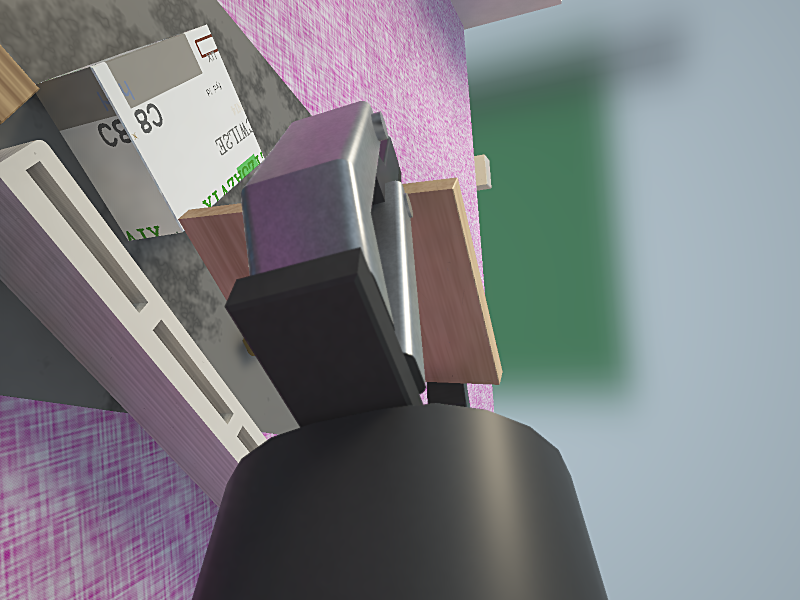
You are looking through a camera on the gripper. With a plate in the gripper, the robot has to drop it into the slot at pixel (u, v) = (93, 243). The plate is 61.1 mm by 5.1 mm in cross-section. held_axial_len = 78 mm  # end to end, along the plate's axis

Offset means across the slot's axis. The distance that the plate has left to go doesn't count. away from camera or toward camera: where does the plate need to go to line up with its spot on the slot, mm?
away from camera, 9 mm
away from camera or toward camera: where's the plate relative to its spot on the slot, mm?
toward camera, 9 mm
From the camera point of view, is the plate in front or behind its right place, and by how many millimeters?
In front, 9 mm
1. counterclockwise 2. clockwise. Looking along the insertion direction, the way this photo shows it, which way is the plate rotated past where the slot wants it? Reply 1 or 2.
2
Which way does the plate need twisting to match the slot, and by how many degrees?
Counterclockwise, 1.9°
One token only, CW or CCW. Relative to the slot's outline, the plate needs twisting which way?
CCW
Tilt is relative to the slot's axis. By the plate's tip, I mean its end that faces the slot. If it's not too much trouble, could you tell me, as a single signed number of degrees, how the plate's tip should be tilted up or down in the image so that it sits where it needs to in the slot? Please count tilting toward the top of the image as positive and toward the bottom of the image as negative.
-2.8°
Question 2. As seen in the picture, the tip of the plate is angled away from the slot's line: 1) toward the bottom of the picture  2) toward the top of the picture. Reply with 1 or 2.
2
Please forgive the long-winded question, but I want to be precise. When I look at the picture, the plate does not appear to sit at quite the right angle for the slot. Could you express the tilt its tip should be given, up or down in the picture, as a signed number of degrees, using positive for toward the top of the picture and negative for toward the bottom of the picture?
-2.8°
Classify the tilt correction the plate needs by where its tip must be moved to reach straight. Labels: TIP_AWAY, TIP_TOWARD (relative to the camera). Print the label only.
TIP_TOWARD
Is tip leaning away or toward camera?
away
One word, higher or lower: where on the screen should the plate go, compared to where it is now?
higher
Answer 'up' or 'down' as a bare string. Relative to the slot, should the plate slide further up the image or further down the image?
up
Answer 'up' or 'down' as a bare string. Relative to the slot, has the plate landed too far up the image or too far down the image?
down
